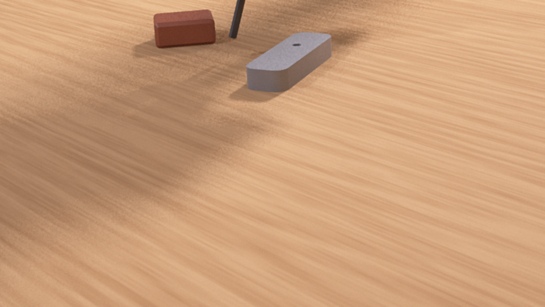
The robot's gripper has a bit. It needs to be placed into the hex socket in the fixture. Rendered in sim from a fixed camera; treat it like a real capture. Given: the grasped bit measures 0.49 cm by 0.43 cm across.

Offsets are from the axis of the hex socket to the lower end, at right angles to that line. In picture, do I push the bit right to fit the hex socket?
Yes

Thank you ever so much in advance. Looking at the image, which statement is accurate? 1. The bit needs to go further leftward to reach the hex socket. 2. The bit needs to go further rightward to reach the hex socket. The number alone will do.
2

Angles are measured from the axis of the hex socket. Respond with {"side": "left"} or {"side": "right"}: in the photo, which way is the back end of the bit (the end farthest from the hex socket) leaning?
{"side": "right"}

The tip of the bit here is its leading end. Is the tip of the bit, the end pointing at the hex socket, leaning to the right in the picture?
No

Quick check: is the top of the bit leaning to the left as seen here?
No.

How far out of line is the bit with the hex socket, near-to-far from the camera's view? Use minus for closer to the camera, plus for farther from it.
+21.0 mm

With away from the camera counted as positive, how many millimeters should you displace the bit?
-21.0 mm
